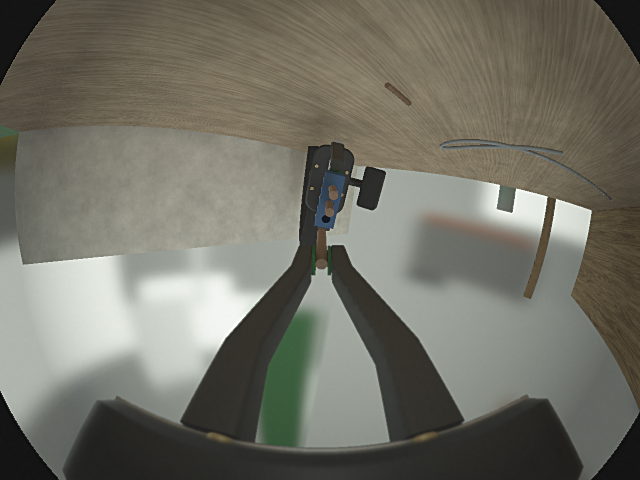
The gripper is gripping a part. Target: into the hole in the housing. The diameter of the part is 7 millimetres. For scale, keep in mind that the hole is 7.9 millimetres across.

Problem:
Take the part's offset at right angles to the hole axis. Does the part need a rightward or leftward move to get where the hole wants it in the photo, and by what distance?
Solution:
Rightward, 3.3 mm
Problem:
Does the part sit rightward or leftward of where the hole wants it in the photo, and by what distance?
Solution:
Leftward, 3.3 mm
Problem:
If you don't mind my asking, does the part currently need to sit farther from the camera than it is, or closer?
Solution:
closer
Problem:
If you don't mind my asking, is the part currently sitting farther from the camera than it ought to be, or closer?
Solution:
farther
